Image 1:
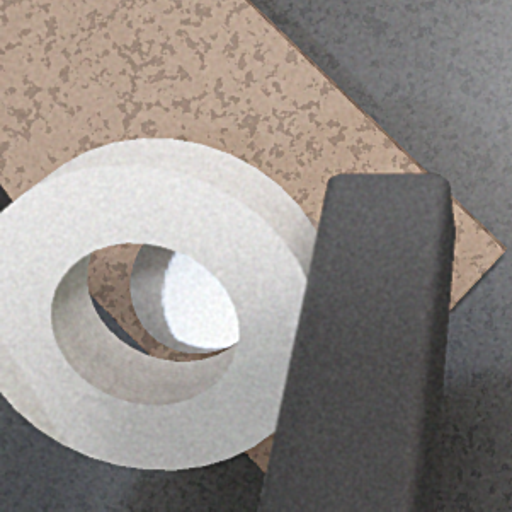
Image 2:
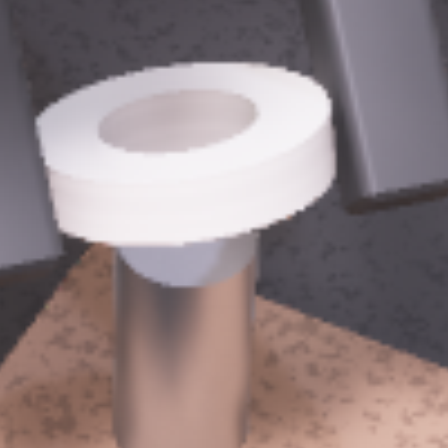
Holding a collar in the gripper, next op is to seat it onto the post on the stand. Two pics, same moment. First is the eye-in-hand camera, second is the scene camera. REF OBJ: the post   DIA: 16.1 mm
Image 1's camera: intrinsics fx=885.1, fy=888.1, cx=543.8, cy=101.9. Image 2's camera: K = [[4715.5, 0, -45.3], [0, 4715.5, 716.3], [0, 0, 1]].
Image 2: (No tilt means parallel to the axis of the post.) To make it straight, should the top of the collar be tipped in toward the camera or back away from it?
It should be tipped 22 degrees in toward the camera.

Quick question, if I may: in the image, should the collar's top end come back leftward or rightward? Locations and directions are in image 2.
It should come back 8° rightward.

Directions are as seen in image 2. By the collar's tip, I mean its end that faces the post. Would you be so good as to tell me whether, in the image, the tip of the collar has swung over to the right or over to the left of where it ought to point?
It has swung 8° over to the right.
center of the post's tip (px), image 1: (200, 281)
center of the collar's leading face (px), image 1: (174, 287)
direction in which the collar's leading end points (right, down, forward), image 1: [-0.03, -0.30, 0.95]
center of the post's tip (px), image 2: (187, 235)
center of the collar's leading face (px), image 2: (185, 184)
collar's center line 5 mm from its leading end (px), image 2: (180, 142)
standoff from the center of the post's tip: 8.3 mm
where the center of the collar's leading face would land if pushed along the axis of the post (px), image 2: (183, 236)
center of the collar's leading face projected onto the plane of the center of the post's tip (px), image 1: (203, 280)
